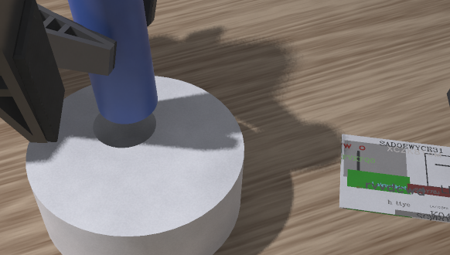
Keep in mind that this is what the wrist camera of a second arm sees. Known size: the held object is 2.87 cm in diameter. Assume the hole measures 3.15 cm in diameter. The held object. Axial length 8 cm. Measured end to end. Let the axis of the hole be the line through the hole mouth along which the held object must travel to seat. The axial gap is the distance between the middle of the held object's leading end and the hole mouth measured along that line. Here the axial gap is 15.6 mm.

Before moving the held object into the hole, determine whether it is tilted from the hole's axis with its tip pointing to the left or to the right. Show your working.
Tip at (128, 103)
50 mm back along its center line: (110, 20)
If it were straight, that would be at (115, 13)
The difference has a component of 6.4 px to the left
At about 2.48 px/mm, that's 6.4 / 2.48 = 2.6 mm
Its rear end leans asin(2.6 / 50) = 3° that way, so its tip points to the right
Answer: Right
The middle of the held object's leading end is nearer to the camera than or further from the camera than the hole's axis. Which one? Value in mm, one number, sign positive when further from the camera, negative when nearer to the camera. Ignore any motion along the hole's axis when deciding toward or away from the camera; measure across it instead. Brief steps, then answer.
Tip at (128, 103), hole at (124, 124)
Gap along the axis ≈ 15.6 mm
Pushed straight in, it lands at (131, 126)
Its miss has a component of 3.0 px nearer to the camera
Scale that way ≈ 1.42 px/mm
Offset = 3.0 / 1.42 = 2.1 mm
Answer: -2.1
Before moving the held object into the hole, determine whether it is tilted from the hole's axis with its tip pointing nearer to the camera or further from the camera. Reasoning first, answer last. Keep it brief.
Tip at (128, 103)
50 mm back along its center line: (110, 20)
If it were straight, that would be at (115, 13)
The difference has a component of 5.8 px nearer to the camera
At about 1.45 px/mm, that's 5.8 / 1.45 = 4.0 mm
Its rear end leans asin(4.0 / 50) = 5° that way, so its tip points further from the camera
Answer: Further
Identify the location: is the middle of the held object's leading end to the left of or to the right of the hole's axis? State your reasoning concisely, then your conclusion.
Tip at (128, 103), hole at (124, 124)
Gap along the axis ≈ 15.6 mm
Pushed straight in, it lands at (131, 126)
Its miss has a component of 6.5 px to the right
Scale that way ≈ 2.02 px/mm
Offset = 6.5 / 2.02 = 3.2 mm
Answer: Right
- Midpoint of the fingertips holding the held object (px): (133, 33)
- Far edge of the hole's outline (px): (121, 103)
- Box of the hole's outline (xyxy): [93, 103, 156, 147]
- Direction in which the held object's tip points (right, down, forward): [0.04, 0.56, 0.83]
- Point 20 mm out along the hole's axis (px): (120, 94)
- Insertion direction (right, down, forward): [0.00, 0.63, 0.78]
